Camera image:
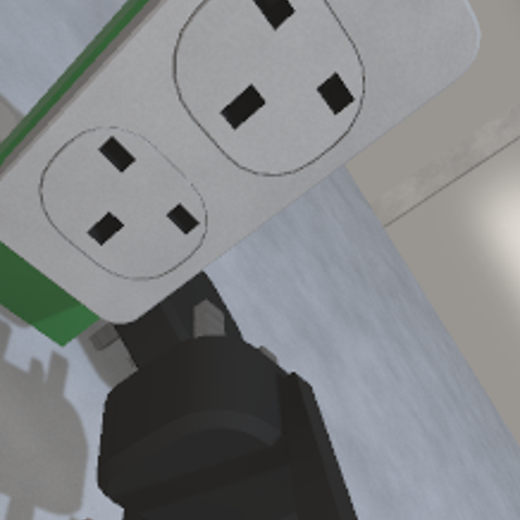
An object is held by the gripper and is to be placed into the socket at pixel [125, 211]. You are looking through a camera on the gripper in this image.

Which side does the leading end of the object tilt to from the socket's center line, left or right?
Left
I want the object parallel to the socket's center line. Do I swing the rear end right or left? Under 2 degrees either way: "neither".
Left
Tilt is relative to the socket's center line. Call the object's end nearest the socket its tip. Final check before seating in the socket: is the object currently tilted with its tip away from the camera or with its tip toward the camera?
It is tilted with its tip 3° toward the camera.
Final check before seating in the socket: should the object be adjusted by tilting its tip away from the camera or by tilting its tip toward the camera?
It should be adjusted by tilting its tip 3° away from the camera.
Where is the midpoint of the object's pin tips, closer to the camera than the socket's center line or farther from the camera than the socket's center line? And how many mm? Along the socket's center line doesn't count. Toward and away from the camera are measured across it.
Farther, 26.2 mm
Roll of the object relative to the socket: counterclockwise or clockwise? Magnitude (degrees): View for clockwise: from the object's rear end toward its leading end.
0 degrees
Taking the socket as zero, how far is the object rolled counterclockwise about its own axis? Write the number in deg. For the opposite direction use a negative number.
0
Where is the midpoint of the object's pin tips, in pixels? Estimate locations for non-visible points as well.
x=210, y=350
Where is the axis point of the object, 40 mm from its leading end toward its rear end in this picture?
x=216, y=481
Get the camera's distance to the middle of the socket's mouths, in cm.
15.2 cm
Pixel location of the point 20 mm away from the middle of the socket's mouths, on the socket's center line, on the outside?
x=113, y=255
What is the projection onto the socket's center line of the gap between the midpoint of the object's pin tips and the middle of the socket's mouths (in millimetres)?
18.0 mm
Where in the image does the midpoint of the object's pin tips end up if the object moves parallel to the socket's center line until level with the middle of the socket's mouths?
x=211, y=307
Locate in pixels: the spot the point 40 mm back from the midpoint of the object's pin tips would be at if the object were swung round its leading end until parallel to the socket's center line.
x=205, y=474
